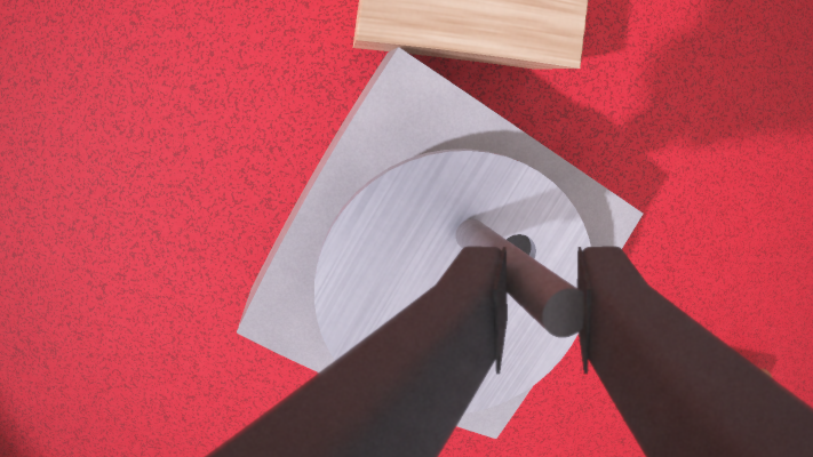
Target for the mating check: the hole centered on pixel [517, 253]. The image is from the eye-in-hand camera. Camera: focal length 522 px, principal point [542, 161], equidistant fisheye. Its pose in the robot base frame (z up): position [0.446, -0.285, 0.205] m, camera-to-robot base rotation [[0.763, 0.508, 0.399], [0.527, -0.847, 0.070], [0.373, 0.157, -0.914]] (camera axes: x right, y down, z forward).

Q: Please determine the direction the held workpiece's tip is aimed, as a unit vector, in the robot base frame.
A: [0.03, -0.07, -1.00]
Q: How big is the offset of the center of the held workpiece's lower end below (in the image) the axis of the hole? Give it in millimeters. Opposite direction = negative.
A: -8.7
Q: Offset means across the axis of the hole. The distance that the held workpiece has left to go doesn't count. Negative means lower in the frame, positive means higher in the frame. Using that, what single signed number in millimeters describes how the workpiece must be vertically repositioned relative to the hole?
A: -8.7 mm
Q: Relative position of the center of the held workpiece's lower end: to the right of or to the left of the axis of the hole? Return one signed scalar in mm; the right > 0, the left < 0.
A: -15.2
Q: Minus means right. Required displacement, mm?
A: -15.2 mm
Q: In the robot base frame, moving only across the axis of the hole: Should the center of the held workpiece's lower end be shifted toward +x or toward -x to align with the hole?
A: +x
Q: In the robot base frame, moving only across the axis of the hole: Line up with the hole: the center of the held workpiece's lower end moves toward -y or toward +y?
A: +y
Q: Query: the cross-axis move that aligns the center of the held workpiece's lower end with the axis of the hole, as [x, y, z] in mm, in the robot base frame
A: [17.5, 1.5, 0.0]
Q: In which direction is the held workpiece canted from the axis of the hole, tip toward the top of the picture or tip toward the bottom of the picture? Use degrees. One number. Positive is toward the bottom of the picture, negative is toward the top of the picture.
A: 4
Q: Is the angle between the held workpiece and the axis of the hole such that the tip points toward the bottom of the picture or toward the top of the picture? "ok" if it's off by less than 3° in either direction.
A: down
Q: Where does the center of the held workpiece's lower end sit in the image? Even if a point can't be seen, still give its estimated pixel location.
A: [471, 235]
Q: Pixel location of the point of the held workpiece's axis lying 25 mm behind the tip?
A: [497, 256]
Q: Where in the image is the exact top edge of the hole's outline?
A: [517, 234]
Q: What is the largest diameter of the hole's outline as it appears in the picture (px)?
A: 40
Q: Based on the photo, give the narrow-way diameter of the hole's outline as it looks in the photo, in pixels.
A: 35
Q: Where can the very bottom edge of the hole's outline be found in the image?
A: [517, 272]
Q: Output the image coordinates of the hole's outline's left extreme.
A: [498, 255]
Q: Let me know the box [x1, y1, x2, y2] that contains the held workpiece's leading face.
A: [455, 219, 487, 250]
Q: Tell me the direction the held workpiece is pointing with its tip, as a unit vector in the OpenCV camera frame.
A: [-0.38, -0.09, 0.92]
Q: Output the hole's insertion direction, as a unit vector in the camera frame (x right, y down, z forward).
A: [-0.37, -0.16, 0.91]
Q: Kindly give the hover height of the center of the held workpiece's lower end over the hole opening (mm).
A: 2.7
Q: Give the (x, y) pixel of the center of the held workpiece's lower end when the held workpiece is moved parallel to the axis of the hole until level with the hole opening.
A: [469, 232]
